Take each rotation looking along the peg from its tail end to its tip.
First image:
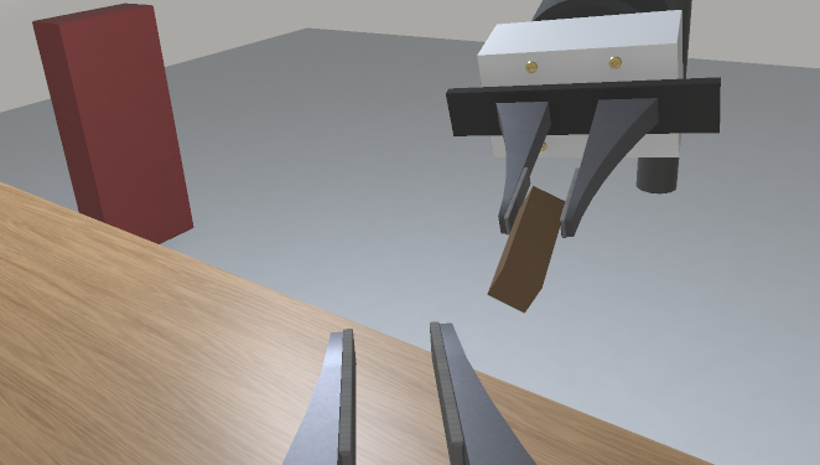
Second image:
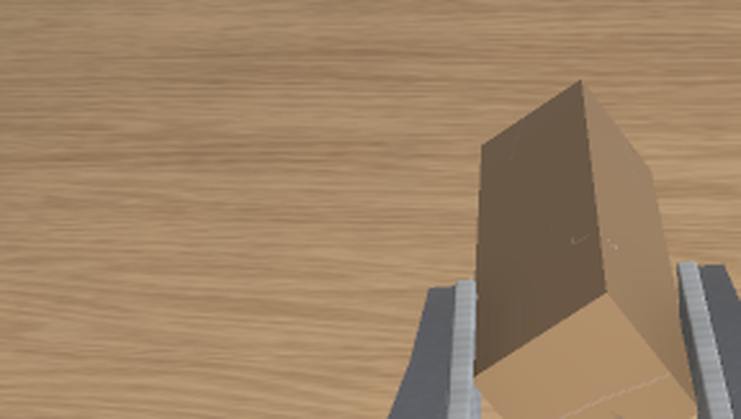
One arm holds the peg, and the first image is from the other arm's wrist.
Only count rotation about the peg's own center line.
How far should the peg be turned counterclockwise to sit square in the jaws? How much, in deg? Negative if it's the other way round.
-31
